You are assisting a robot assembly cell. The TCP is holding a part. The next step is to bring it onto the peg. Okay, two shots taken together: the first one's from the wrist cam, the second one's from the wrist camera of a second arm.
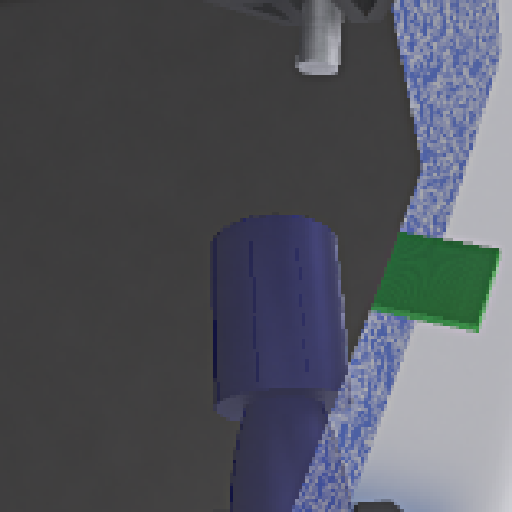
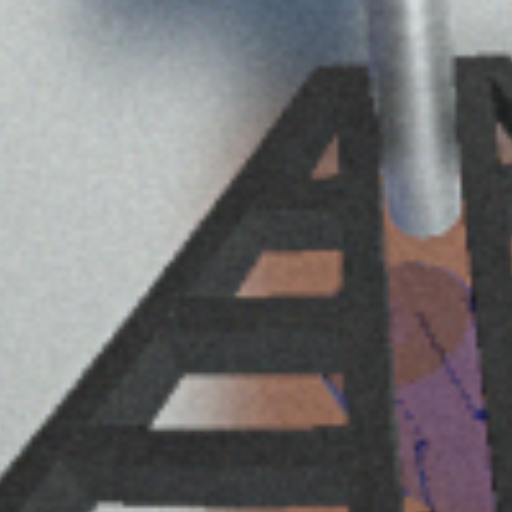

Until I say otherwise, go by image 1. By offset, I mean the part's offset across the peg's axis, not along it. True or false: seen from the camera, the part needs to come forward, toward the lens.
True
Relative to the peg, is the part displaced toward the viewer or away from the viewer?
Away from the viewer
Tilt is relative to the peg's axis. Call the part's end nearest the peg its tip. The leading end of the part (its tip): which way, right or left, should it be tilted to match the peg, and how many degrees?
Right, 8°
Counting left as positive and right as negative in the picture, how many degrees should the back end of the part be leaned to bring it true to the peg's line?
8°
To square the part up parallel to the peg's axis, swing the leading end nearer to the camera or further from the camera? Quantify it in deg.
19° nearer
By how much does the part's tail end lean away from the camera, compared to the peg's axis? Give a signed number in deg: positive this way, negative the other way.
-19
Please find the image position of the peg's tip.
(317, 68)
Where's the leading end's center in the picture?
(274, 243)
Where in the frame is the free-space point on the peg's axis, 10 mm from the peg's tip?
(312, 131)
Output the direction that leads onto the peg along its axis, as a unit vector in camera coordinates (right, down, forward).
[0.08, -0.95, 0.31]
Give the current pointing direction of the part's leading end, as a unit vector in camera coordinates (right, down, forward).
[-0.08, -0.80, 0.60]
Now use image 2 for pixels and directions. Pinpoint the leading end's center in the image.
(388, 323)
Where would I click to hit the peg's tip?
(424, 206)
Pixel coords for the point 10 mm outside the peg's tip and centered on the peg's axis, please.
(429, 257)
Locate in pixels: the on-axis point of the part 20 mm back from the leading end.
(446, 422)
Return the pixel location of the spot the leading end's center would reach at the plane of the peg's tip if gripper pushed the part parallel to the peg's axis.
(368, 201)
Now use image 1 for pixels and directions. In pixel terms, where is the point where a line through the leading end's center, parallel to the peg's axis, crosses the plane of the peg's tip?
(290, 71)
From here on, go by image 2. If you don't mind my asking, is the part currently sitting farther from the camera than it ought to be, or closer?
farther
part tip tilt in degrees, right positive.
-14
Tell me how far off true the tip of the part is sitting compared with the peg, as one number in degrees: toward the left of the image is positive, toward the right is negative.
14°
